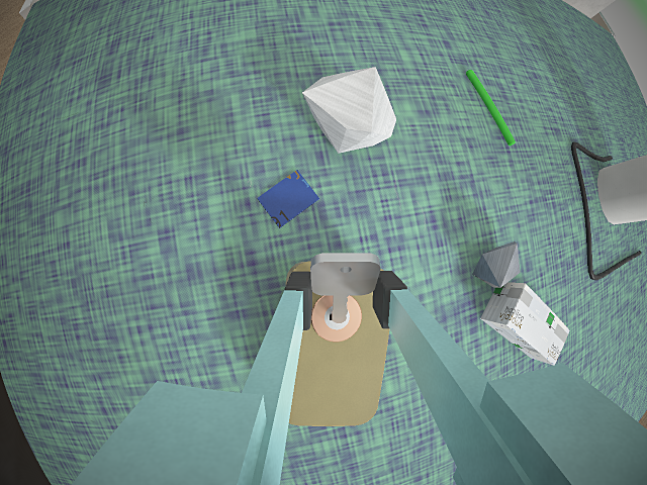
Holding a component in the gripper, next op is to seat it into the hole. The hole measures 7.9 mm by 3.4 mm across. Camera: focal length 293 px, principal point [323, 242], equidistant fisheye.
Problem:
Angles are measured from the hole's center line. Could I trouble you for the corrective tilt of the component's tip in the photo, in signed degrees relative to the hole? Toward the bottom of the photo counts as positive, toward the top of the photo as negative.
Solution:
-34°
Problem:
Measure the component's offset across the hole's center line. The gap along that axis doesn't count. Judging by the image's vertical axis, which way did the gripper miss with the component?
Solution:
Down
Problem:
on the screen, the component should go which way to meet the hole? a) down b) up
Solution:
b
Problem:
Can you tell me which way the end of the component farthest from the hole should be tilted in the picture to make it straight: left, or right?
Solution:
Right
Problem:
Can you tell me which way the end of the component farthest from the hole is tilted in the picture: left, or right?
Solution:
Left
